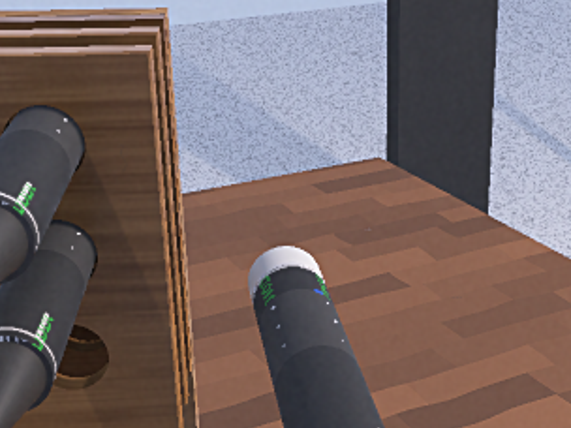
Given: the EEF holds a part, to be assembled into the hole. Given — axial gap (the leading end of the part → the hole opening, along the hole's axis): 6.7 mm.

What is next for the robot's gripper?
Tilt the part's tail end 6.0° left and 2.3° away from the camera, pivoting on its leading end. Move the part 3.50 cm left and 2.54 cm away from the camera. Then guide it straight in.
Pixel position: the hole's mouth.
[70, 357]
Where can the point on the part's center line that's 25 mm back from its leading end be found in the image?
[304, 341]
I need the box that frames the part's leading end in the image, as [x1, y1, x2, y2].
[253, 249, 313, 305]
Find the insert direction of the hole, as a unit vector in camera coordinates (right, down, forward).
[-0.09, -0.40, 0.91]
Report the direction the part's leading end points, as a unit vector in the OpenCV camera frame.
[-0.20, -0.38, 0.90]
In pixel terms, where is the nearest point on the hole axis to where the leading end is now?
[65, 375]
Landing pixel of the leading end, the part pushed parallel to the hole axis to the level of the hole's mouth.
[282, 262]
